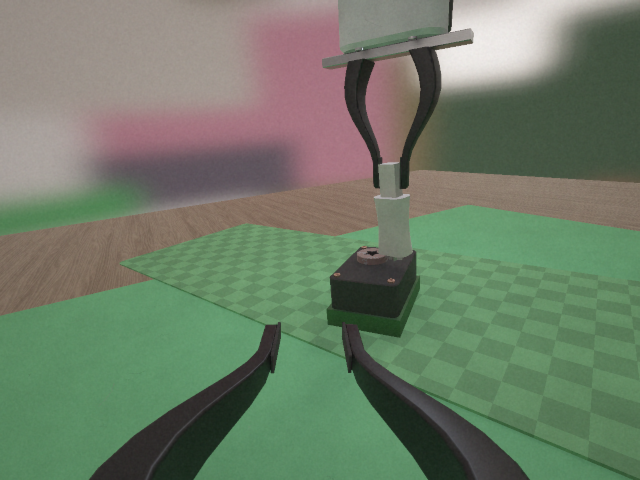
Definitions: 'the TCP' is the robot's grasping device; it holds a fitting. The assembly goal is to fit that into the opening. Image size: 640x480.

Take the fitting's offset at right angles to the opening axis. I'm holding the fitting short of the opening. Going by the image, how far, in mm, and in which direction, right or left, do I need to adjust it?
18 mm, left
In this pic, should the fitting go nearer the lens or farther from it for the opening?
Farther
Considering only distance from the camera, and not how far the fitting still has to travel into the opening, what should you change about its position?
Move it farther from the camera
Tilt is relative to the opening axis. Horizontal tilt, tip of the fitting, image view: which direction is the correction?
Left
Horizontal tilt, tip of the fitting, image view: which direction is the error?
Right
